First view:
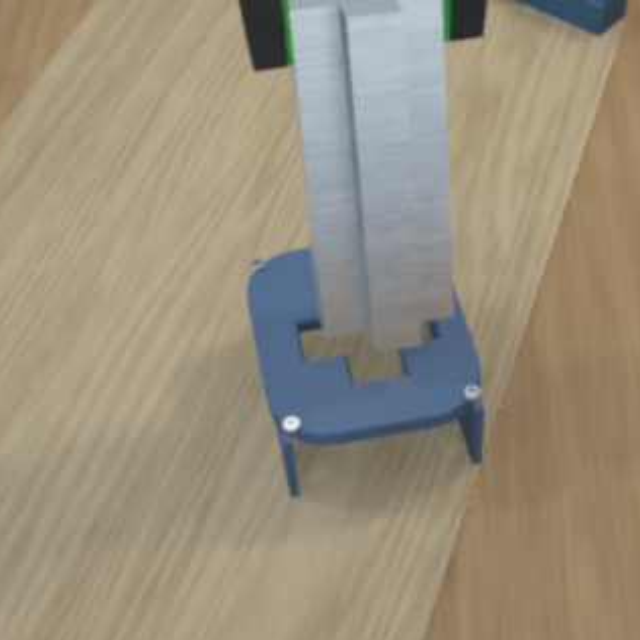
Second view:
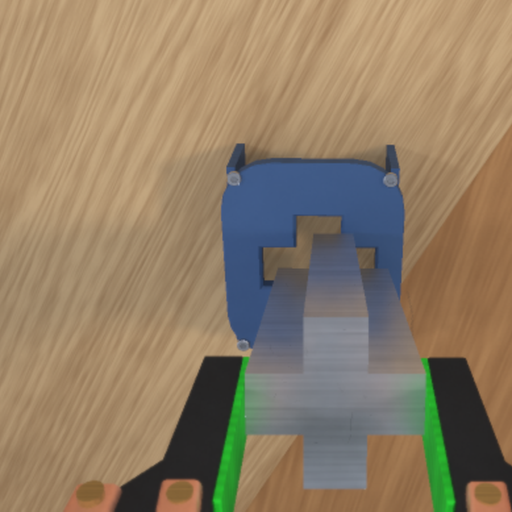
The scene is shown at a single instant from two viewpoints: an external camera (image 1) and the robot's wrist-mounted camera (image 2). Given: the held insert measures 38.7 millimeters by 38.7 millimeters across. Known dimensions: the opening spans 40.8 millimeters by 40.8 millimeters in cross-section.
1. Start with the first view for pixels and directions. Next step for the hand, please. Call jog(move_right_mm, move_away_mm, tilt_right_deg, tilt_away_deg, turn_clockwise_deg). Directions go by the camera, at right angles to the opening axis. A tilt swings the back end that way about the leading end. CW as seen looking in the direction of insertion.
jog(-5.7, 2.3, 2, -15, 0)
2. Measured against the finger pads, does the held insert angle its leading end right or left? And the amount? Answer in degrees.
Left, 0.7°
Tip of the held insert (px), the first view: (385, 315)
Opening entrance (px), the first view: (367, 328)
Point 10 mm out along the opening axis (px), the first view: (365, 305)
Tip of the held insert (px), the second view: (332, 287)
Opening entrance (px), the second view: (318, 268)
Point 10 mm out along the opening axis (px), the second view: (317, 282)
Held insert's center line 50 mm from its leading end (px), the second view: (333, 335)
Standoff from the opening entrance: 8 mm
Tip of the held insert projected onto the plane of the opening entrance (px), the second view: (333, 276)
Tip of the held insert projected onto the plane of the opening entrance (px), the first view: (386, 333)
